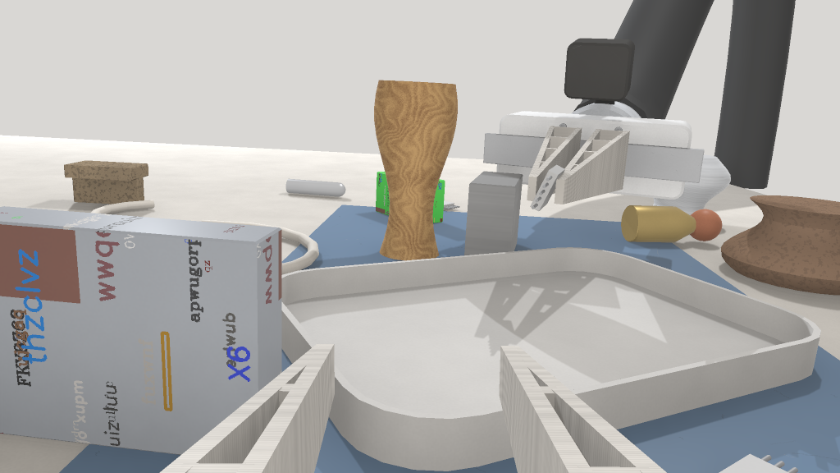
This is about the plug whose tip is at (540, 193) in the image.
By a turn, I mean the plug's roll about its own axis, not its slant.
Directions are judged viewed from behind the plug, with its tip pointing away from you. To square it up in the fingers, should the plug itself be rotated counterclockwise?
No

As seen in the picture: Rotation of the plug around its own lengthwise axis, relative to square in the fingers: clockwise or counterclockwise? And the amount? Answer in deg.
Clockwise, 22°
